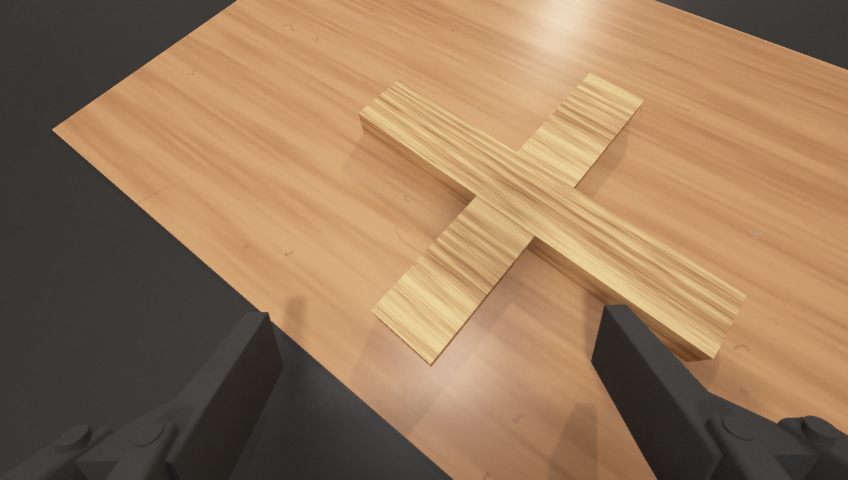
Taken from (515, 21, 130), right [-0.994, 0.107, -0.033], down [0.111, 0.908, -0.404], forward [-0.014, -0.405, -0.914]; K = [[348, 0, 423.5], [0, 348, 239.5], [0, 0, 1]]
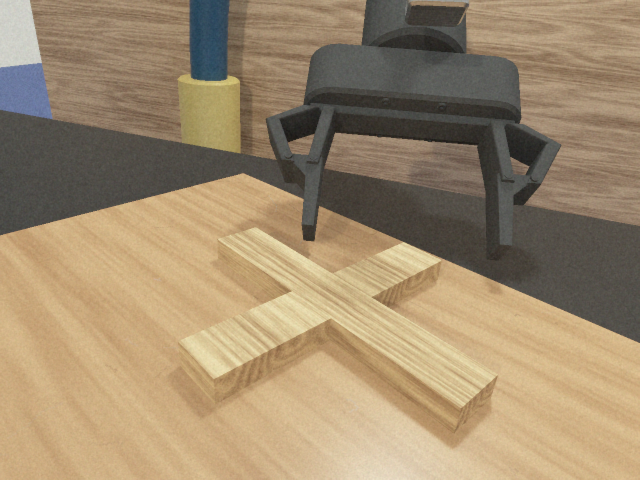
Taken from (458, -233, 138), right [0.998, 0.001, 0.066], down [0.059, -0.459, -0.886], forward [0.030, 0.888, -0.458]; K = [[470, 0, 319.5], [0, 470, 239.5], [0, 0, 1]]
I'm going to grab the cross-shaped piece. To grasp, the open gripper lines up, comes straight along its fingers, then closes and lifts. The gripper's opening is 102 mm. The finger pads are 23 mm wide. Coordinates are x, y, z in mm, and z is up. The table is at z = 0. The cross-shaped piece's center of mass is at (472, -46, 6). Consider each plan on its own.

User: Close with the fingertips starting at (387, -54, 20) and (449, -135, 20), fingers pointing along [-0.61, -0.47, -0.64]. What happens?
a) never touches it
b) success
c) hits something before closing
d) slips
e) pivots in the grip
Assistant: b

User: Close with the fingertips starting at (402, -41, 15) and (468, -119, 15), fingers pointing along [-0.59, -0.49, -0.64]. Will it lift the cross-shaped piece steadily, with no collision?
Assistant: Yes

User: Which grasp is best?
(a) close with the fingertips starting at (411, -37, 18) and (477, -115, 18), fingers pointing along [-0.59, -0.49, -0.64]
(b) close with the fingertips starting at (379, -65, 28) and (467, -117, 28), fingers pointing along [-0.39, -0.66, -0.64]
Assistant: (a)

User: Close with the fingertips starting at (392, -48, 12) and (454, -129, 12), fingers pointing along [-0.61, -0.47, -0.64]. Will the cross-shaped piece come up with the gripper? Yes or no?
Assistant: Yes

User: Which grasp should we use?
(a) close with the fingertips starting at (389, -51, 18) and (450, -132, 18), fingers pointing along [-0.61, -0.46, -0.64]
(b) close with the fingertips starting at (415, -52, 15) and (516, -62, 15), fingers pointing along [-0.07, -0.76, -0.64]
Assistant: (a)

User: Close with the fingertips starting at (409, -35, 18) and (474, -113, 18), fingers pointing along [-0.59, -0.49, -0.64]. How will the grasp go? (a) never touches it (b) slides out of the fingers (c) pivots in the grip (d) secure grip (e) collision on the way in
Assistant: d
